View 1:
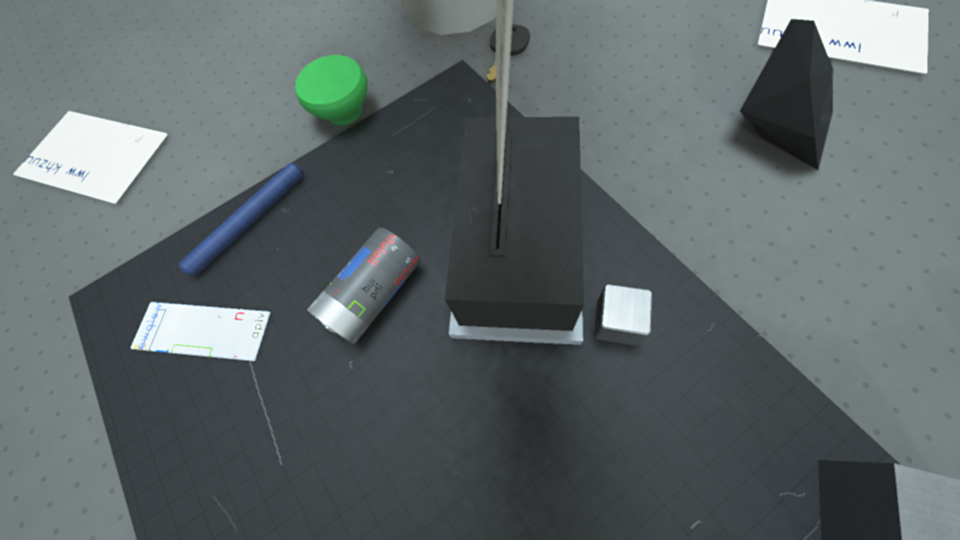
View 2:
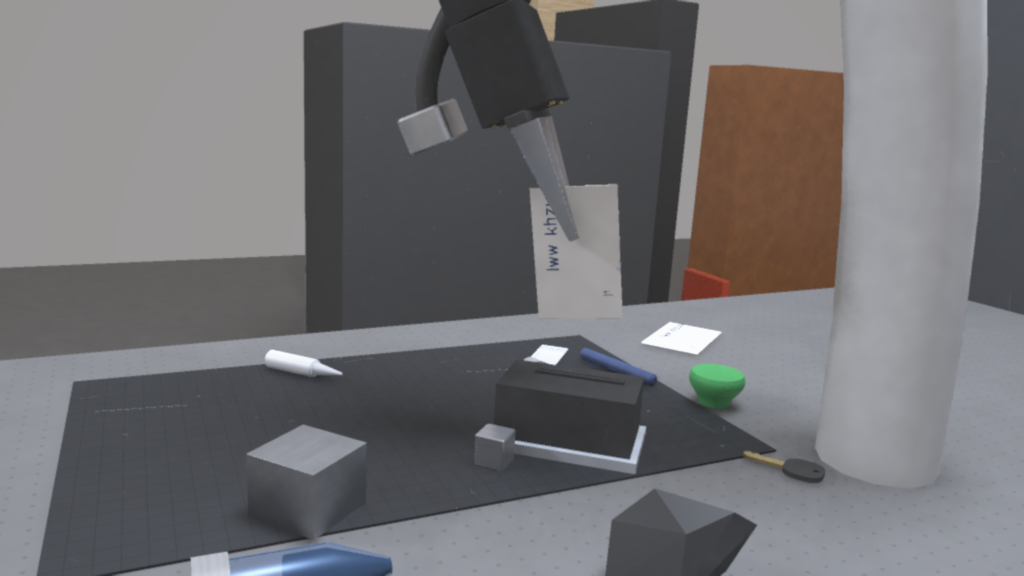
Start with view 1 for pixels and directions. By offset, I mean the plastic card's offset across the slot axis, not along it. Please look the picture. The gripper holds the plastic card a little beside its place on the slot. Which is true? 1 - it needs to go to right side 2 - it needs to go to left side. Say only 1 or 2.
2

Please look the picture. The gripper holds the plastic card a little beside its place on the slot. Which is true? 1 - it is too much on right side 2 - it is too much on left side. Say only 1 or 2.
1

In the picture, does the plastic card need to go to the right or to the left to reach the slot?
It needs to go to the left.

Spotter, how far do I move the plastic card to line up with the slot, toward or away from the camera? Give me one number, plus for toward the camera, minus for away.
-2 mm

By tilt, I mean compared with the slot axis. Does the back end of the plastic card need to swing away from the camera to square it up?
Yes

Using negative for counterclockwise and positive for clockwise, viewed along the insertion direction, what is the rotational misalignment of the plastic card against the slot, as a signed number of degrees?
-4°

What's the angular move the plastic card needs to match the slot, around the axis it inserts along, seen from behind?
4 degrees clockwise

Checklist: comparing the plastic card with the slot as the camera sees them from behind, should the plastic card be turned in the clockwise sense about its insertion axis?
Yes

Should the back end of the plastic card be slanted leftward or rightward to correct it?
It should be slanted leftward.

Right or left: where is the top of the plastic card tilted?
right
